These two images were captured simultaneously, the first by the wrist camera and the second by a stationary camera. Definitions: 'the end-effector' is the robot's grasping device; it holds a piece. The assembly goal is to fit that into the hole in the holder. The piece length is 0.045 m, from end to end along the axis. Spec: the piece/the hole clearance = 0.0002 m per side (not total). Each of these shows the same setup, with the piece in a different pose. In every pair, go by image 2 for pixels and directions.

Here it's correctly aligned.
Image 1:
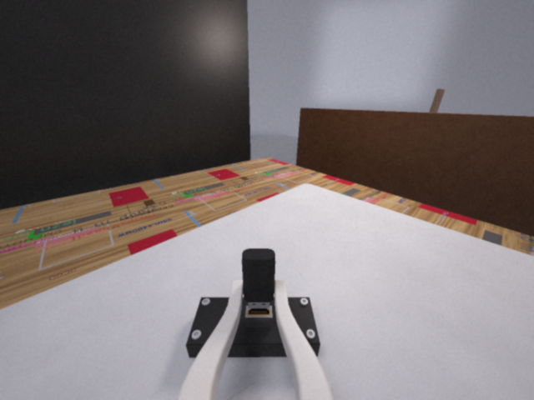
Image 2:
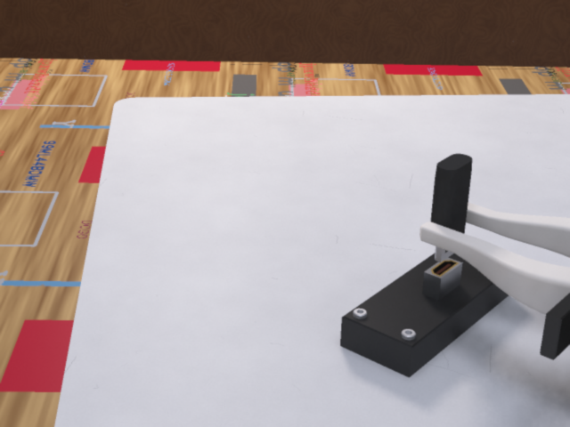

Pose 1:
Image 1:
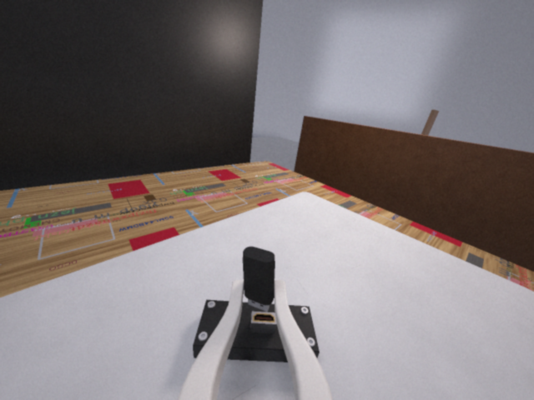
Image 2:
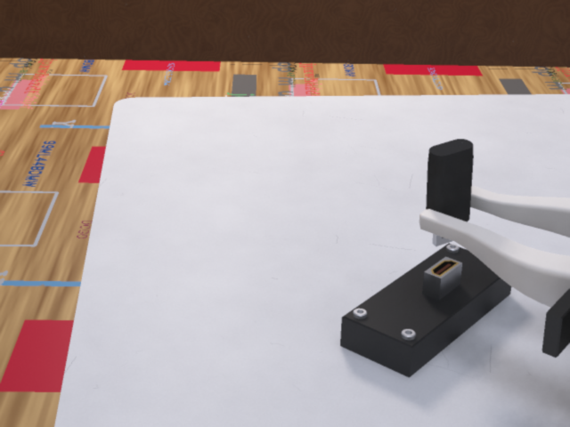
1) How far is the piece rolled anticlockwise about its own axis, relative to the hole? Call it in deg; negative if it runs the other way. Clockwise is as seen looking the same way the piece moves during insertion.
-23
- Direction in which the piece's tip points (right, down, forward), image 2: [0.04, 0.85, 0.52]
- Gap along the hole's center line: 16.7 mm

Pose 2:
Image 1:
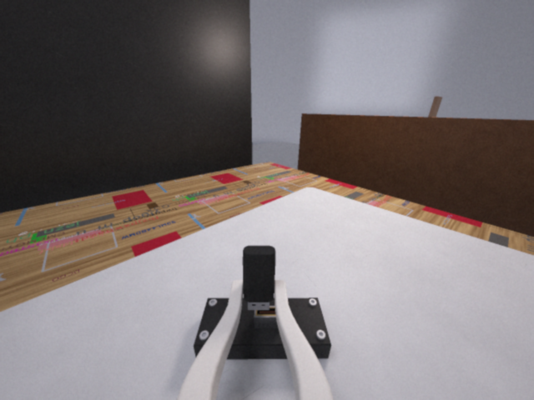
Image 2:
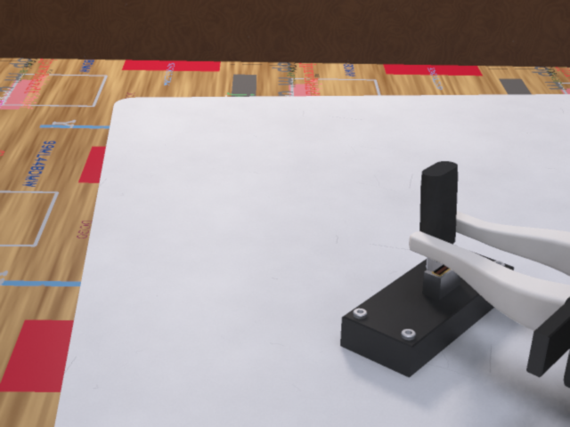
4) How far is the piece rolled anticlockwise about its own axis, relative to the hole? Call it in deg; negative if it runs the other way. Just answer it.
0
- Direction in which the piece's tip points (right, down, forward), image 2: [0.03, 0.92, 0.40]
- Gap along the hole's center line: 4.0 mm

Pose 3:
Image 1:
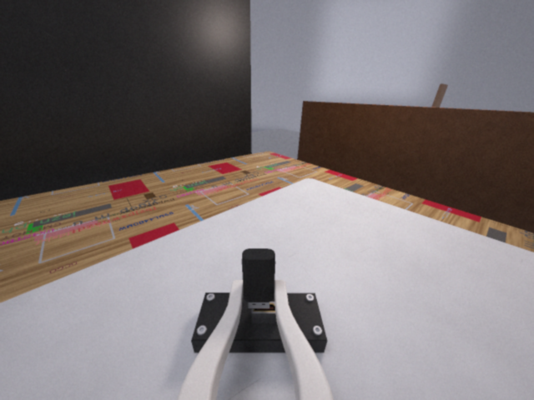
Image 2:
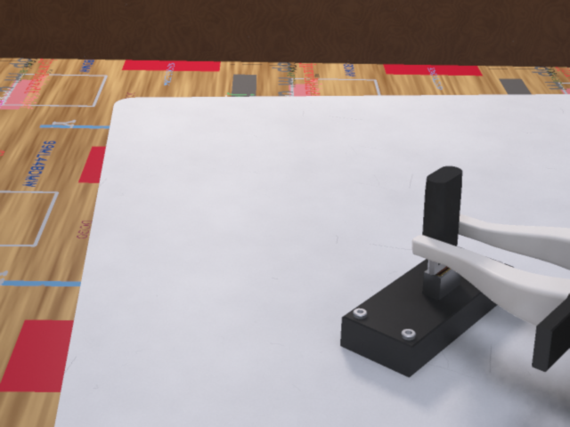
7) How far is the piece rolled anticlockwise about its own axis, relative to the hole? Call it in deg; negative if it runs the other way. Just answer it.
0
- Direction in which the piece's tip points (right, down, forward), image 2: [0.01, 0.90, 0.45]
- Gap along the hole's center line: 1.5 mm

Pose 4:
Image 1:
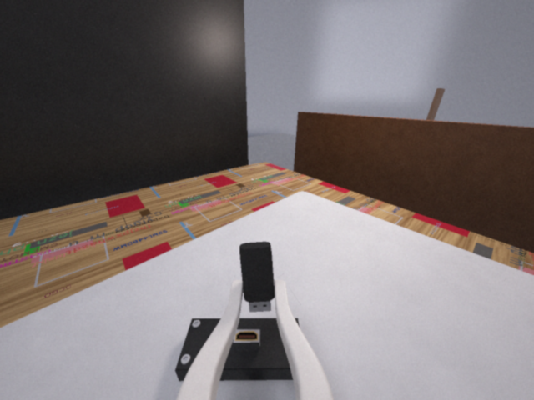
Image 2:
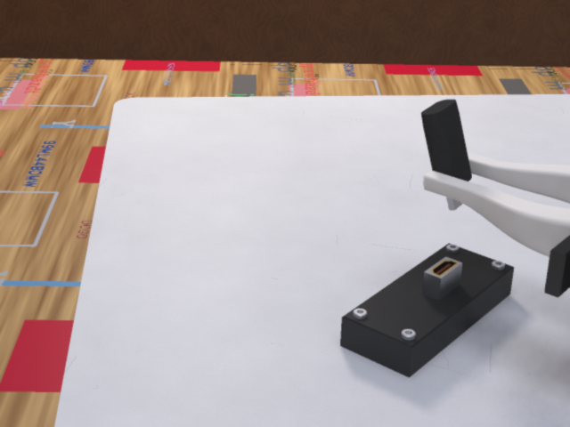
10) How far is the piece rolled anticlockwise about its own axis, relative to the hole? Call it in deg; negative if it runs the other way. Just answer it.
0
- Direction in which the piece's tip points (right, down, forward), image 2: [0.25, 0.91, 0.33]
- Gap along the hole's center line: 27.1 mm
